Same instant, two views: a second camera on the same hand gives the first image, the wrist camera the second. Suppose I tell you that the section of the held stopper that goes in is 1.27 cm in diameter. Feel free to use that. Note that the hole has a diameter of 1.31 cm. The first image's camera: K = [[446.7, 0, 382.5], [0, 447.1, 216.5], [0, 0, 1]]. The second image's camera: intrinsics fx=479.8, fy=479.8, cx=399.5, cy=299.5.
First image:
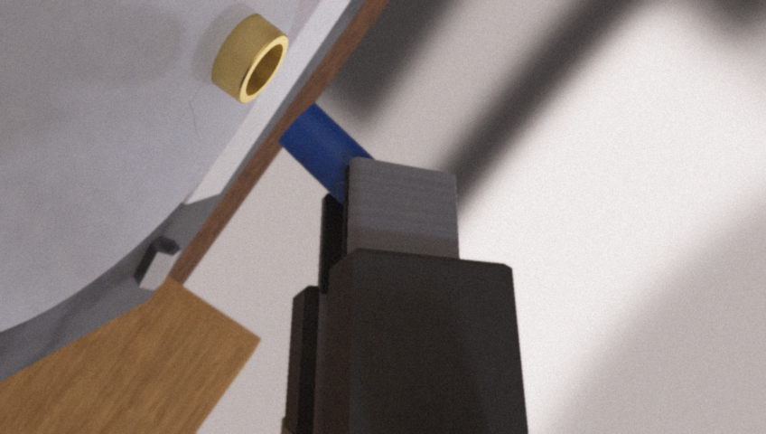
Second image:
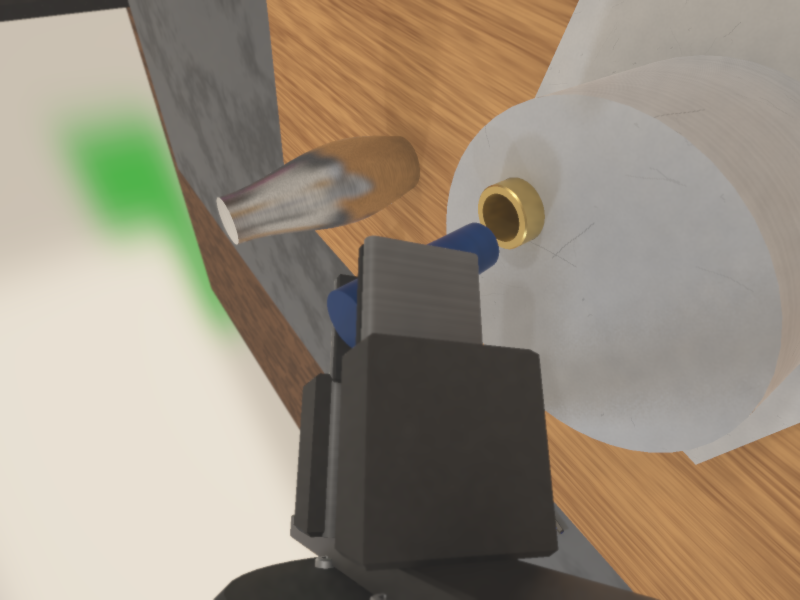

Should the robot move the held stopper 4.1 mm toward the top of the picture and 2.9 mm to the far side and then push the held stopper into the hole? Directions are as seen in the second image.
No. Swing the held stopper's back end 3° toward the top of the picture and 8° to the far side, pivoting on its tip. Then make that move, and push it straight in.
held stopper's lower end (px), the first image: (297,122)
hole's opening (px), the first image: (264,70)
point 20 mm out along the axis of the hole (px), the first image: (340,126)
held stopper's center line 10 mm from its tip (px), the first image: (330,155)
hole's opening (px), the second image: (500,218)
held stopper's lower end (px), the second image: (479,245)
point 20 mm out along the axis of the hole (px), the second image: (441,244)
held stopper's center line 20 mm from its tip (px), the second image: (422,278)
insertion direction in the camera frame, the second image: [0.81, -0.39, 0.44]
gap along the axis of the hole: 12.0 mm
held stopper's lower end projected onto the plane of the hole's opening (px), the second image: (513,229)
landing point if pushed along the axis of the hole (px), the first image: (250,89)
